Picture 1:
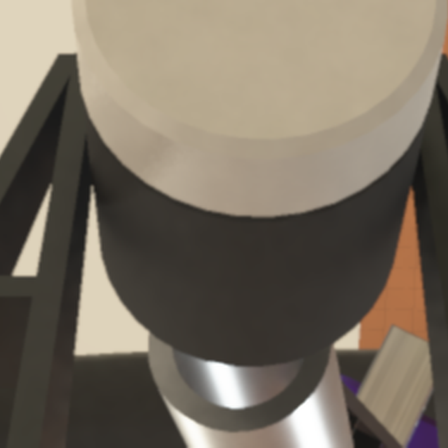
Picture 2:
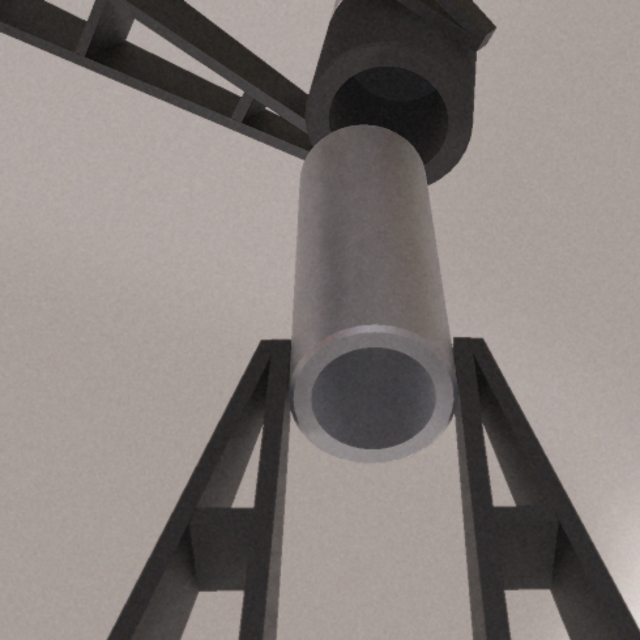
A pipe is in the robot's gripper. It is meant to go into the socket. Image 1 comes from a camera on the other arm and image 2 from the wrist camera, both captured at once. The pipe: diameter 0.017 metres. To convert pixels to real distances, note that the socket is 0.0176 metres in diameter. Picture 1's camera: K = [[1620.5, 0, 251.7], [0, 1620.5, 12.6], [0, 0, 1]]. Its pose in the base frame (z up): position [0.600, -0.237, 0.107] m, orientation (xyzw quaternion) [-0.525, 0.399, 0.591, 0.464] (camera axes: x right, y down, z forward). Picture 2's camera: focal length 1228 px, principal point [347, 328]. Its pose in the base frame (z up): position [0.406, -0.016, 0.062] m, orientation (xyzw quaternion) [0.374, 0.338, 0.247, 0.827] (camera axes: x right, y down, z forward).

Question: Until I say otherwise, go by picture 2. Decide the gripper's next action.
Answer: Tilt the pipe's rear end 5.8° left and 6.0° to the far side, pivoting on its tip. Move the pipe 2.0 mm right. Then push it straight in.
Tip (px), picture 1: [239, 340]
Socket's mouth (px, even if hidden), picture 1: [248, 227]
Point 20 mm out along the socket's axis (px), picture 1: [243, 324]
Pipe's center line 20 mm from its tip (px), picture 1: [261, 405]
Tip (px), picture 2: [363, 184]
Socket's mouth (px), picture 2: [388, 121]
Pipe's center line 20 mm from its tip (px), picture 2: [366, 255]
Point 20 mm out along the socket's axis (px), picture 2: [376, 191]
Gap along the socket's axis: 19.0 mm
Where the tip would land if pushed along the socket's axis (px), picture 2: [375, 117]
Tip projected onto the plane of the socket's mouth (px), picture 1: [243, 248]
